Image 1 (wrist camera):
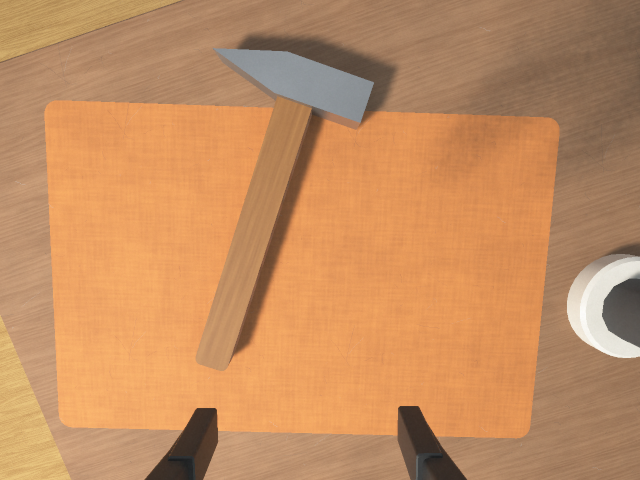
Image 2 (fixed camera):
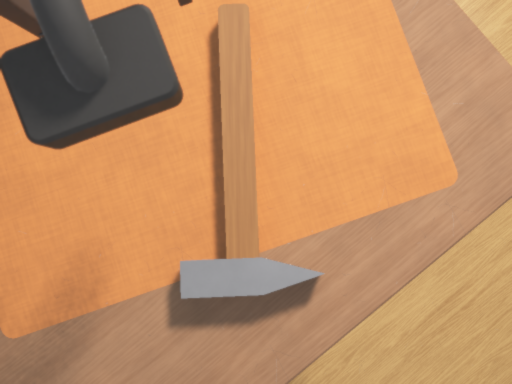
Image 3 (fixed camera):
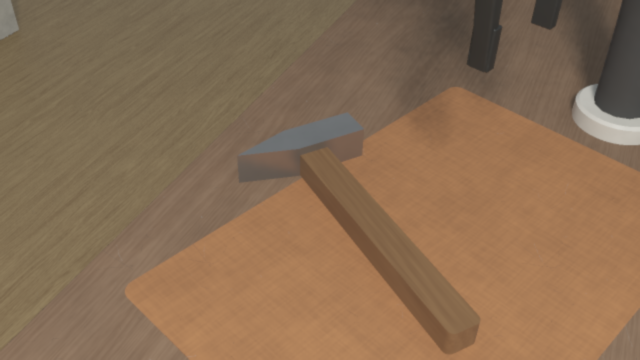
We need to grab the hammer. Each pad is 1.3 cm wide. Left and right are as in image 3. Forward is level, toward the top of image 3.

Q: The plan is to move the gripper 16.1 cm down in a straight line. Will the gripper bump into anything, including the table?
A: No.
